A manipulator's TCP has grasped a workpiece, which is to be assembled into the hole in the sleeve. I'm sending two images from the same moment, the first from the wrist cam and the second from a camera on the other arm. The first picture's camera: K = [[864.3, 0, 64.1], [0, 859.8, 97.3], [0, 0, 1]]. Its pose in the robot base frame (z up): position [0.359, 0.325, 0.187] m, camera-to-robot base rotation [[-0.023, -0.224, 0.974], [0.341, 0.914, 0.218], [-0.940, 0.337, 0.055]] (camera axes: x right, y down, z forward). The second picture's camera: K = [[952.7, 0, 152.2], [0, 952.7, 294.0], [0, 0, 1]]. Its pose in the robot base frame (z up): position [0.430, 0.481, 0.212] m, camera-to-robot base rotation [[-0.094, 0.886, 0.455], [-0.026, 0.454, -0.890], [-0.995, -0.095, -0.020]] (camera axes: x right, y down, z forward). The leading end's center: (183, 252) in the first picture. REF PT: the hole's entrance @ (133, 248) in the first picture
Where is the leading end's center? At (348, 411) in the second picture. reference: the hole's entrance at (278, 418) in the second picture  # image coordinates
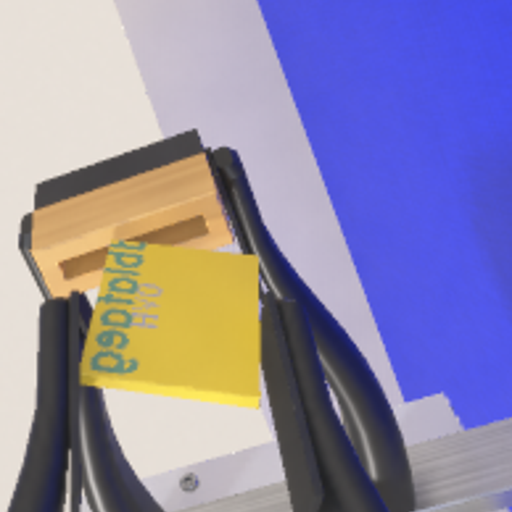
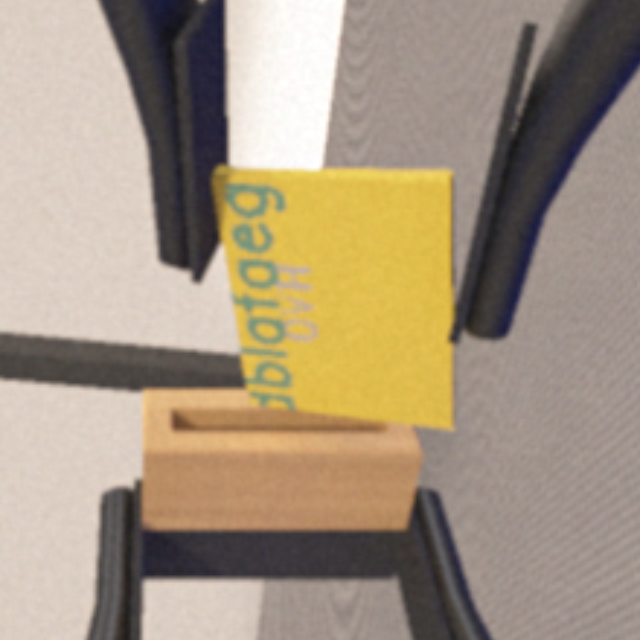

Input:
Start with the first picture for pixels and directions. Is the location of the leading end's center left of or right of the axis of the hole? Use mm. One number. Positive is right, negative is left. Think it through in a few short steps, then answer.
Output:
Leading end at (183, 252), hole at (133, 248)
Gap along the axis ≈ 2.9 mm
Pushed straight in, it lands at (181, 242)
Its miss has a component of 48.3 px right
Scale that way ≈ 5.95 px/mm
Offset = 48.3 / 5.95 = 8.1 mm
Answer: 8.1
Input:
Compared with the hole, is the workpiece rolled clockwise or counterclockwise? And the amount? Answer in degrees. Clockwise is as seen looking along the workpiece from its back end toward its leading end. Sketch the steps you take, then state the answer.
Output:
Across its leading end, its midline runs from (111, 244) to (257, 260)
Matched to the hole, that would run from (115, 266) to (254, 236)
So it's rolled about 22° clockwise
Answer: 22° clockwise
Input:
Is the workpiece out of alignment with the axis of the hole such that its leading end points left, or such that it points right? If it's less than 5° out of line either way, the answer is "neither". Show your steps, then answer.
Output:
Leading end at (183, 252)
30 mm back along its center line: (168, 380)
If it were straight, that would be at (210, 378)
The difference has a component of 41.8 px left
At about 7.49 px/mm, that's 41.8 / 7.49 = 5.6 mm
Its back end leans asin(5.6 / 30) = 11° that way, so its leading end points right
Answer: right
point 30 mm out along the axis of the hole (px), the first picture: (148, 370)
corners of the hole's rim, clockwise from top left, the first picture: (58, 262), (202, 215), (209, 233), (66, 280)
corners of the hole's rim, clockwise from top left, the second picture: (171, 407), (381, 407), (387, 430), (172, 430)
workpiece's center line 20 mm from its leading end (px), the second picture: (336, 272)
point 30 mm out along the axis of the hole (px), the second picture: (301, 206)
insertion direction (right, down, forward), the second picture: [0.00, 0.80, 0.59]
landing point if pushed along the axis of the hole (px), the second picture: (346, 429)
